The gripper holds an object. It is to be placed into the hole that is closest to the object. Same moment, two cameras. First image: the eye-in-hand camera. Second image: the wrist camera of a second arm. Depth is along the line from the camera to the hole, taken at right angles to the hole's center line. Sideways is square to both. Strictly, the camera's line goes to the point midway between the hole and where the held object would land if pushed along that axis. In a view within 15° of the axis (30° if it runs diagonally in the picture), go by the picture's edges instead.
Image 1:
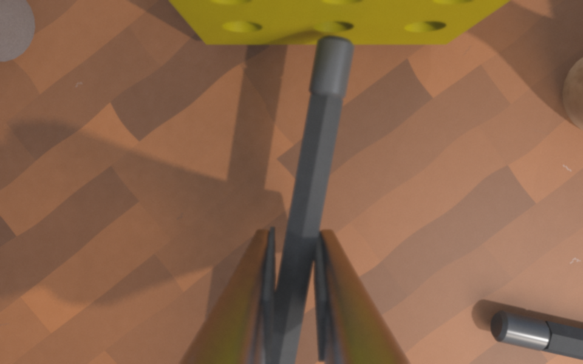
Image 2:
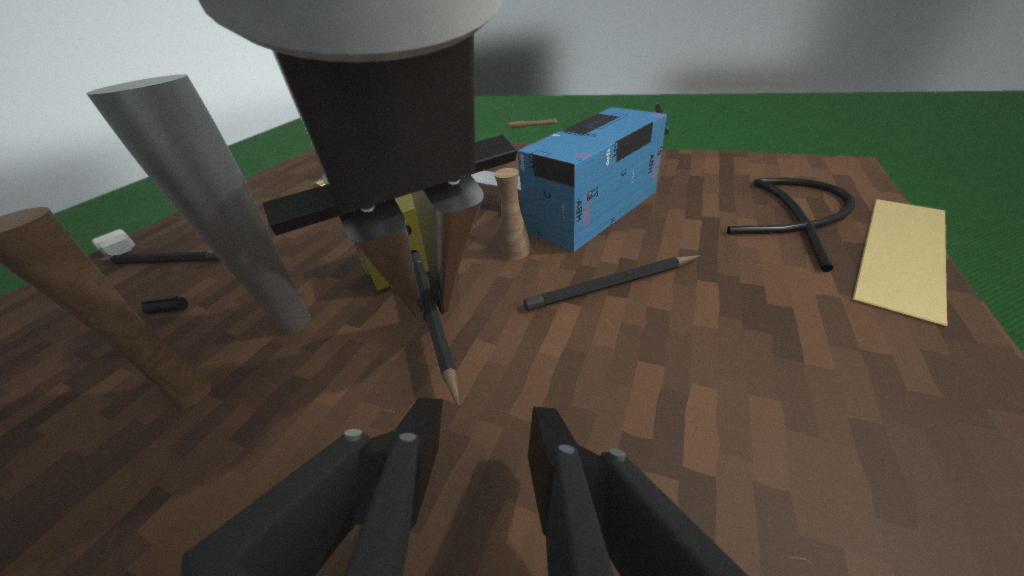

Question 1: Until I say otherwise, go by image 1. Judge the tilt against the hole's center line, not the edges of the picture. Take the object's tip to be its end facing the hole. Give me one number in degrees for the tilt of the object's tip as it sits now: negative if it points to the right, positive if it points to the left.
-10°
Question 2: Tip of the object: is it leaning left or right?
Right.
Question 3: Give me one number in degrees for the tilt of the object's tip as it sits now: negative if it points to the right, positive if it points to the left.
-10°
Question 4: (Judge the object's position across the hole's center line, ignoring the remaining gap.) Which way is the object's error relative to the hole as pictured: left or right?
Right
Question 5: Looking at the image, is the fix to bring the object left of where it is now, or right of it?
The fix is to bring it left.
